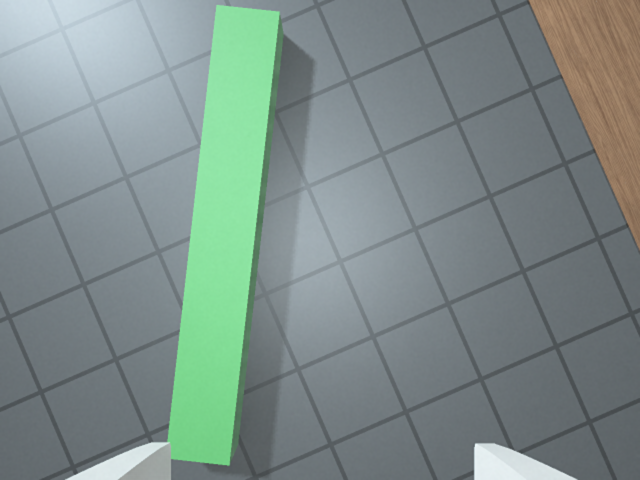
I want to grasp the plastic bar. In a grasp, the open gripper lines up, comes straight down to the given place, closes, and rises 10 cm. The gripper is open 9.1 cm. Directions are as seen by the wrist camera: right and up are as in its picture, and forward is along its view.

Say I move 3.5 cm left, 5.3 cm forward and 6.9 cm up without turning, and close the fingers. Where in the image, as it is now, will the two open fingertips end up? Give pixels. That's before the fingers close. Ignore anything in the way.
[124, 235] and [347, 236]

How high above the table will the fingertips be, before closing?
0.6 cm

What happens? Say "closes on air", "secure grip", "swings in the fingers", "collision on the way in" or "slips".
secure grip
